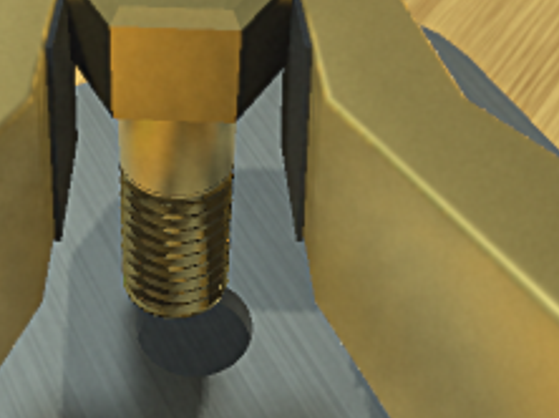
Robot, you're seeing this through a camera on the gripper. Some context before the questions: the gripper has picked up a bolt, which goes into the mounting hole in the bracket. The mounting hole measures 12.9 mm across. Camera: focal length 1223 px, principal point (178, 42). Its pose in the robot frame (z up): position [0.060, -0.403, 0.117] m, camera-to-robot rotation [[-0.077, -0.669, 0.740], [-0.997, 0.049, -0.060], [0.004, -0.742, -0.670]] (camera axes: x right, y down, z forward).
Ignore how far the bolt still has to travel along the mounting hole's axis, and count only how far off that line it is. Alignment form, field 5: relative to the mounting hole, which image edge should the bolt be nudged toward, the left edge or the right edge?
Right edge
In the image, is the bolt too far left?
Yes
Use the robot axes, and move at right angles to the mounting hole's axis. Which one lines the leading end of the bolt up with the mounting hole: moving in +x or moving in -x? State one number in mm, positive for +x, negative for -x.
-4
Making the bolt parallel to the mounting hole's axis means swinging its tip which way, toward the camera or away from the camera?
Away
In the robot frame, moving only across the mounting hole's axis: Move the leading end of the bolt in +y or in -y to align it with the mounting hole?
-y
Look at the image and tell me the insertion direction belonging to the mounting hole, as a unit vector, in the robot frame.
[0.00, 0.00, -1.00]
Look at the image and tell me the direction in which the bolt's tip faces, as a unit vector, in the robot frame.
[-0.05, 0.01, -1.00]
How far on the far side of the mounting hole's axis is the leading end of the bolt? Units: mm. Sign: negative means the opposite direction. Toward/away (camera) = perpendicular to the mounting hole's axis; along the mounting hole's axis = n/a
4
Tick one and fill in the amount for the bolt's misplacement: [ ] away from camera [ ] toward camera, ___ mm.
Away from camera, 4 mm
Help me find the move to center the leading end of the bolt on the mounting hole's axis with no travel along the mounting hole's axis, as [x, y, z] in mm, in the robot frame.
[-4.0, -1.8, 0.0]
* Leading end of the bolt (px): (175, 278)
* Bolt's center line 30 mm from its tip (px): (178, 72)
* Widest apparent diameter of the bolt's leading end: 104 px
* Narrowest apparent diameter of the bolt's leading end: 81 px
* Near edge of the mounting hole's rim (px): (194, 376)
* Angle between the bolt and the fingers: 74.2°
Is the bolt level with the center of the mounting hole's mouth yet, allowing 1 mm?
No
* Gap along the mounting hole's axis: 3 mm
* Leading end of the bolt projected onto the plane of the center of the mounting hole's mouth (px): (175, 297)
